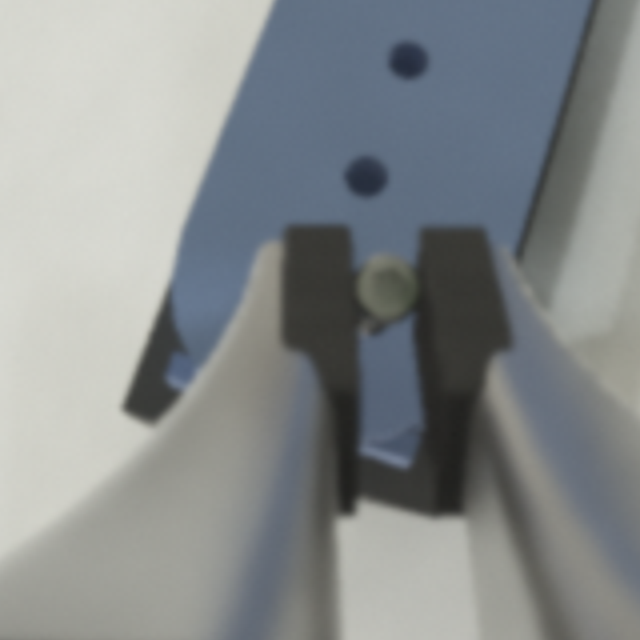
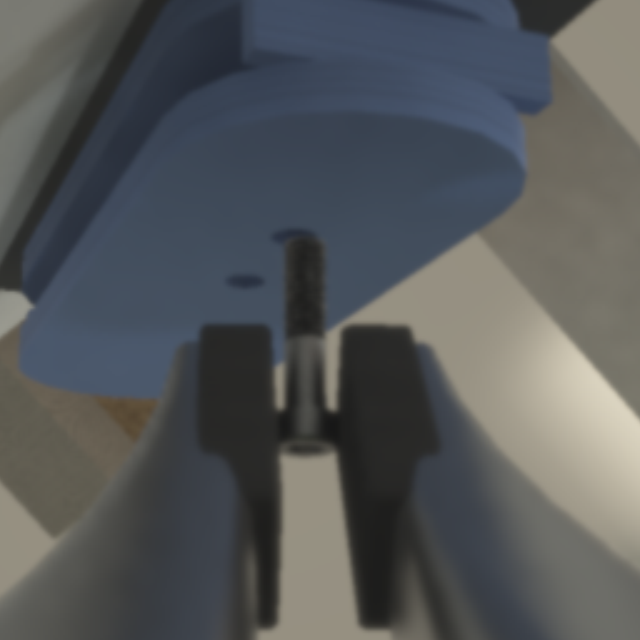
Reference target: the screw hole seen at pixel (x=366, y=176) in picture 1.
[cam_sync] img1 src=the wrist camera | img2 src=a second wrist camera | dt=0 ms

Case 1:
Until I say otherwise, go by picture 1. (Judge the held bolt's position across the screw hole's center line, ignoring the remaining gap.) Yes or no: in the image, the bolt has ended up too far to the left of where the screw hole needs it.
No
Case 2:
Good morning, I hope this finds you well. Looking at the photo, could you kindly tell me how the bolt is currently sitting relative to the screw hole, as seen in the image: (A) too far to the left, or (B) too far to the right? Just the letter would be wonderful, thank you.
B
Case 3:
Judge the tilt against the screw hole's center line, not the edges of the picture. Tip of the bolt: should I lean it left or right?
Right.
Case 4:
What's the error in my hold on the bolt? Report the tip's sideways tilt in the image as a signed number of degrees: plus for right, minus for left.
-2°
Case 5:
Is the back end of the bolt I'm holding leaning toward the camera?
Yes.
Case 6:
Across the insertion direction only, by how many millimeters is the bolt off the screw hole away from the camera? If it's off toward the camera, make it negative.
-17.8 mm
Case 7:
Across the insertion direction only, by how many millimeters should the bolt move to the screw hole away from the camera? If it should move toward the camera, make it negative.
+17.8 mm
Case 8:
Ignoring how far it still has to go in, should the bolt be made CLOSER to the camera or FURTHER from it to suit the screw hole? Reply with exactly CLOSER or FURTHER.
FURTHER
